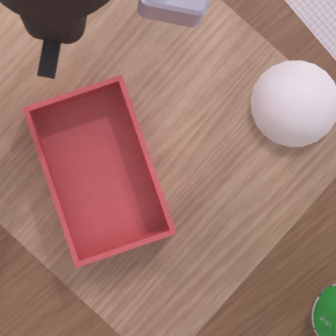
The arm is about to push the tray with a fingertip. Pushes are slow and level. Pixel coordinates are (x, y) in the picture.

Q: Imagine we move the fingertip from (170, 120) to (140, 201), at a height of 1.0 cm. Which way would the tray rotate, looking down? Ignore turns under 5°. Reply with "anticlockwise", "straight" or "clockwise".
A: clockwise
